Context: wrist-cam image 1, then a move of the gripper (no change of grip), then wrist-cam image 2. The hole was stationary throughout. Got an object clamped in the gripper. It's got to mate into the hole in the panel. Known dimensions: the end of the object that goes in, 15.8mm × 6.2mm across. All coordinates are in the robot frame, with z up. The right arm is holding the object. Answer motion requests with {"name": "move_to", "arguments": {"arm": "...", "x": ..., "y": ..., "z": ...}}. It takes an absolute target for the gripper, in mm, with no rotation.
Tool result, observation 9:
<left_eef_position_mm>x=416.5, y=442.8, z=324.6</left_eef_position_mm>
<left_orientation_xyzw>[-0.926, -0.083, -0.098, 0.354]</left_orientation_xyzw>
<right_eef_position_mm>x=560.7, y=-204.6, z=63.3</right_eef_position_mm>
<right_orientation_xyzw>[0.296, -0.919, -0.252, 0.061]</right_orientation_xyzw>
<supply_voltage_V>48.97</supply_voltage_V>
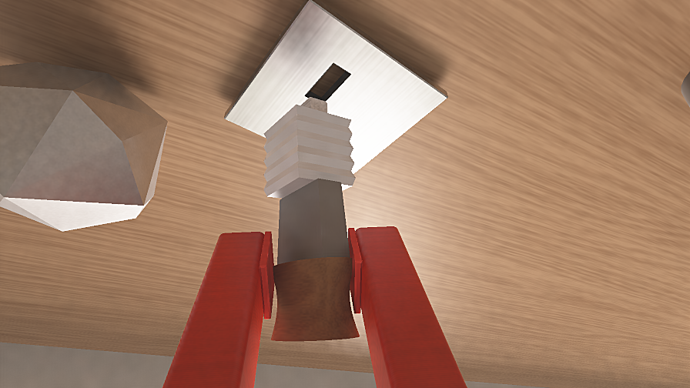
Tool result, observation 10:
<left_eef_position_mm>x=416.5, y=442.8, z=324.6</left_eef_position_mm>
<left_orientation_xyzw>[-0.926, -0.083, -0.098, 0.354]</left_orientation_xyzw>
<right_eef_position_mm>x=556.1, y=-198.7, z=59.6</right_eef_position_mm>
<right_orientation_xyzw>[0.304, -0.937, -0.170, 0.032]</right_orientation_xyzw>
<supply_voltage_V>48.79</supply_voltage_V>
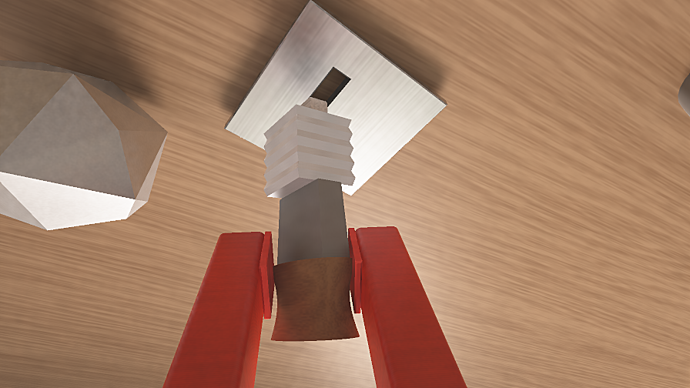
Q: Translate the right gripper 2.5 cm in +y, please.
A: {"name": "move_to", "arguments": {"arm": "right", "x": 556.1, "y": -173.7, "z": 59.6}}
